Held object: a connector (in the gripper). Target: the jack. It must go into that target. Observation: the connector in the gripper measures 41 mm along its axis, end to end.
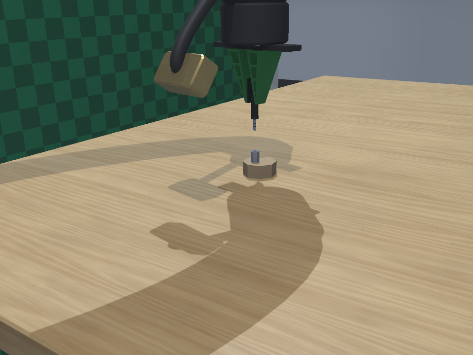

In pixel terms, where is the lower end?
(254, 130)

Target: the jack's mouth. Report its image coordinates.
(254, 151)

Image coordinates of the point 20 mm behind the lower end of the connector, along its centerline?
(254, 113)

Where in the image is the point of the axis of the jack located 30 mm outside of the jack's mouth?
(254, 126)

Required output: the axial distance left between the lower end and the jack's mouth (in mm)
25.2

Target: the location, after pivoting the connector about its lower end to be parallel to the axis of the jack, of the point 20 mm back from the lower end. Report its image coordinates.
(254, 113)

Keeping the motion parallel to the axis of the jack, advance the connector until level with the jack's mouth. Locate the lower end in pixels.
(254, 151)
